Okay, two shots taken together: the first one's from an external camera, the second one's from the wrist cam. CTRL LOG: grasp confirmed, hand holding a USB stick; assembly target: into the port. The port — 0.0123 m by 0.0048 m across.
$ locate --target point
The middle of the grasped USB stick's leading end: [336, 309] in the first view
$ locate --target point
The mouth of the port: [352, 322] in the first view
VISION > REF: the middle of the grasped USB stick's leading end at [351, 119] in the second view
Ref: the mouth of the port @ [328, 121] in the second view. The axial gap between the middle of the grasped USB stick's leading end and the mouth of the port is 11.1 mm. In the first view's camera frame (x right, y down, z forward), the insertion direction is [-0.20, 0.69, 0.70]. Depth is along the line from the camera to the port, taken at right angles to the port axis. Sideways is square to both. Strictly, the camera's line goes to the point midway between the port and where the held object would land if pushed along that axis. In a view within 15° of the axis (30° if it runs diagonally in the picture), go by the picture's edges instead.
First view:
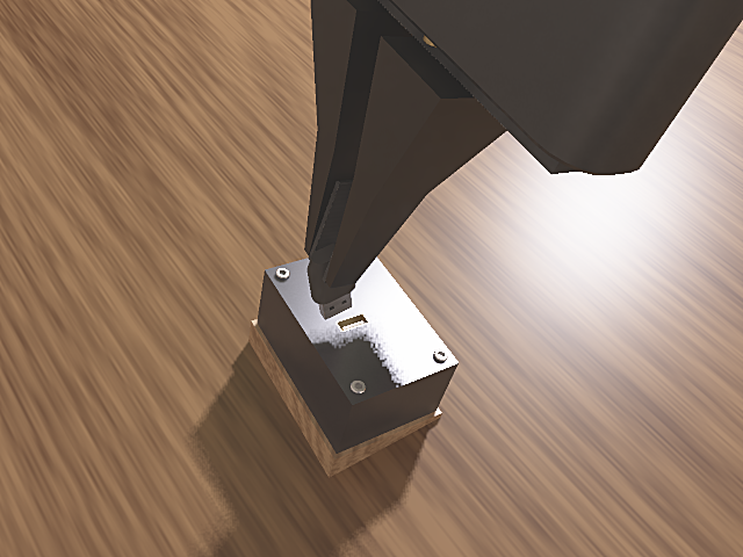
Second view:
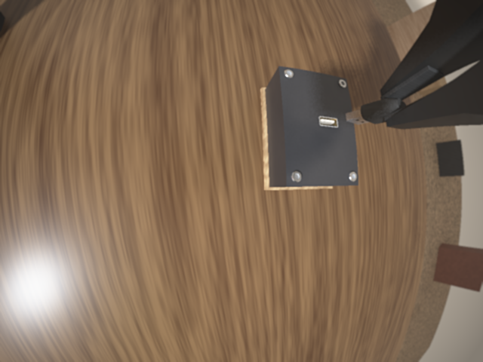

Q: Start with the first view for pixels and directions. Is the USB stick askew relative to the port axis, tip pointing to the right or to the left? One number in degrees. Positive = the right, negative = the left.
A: 12

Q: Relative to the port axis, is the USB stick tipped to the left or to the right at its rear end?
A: Left

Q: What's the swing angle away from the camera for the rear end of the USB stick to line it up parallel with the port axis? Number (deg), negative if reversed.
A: 8

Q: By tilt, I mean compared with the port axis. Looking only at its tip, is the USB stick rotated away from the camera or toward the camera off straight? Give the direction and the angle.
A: Away from the camera, 8°

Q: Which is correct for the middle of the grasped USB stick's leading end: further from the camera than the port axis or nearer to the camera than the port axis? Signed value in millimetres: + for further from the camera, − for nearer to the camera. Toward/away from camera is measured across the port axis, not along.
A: -6
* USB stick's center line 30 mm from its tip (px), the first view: [329, 259]
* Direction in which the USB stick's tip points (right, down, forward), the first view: [0.04, 0.62, 0.78]
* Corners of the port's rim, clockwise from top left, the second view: [319, 117], [336, 119], [337, 126], [320, 124]
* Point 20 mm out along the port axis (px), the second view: [347, 111]
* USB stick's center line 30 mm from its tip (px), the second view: [396, 108]
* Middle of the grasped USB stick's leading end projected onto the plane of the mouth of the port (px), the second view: [341, 124]
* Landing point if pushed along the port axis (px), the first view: [331, 328]
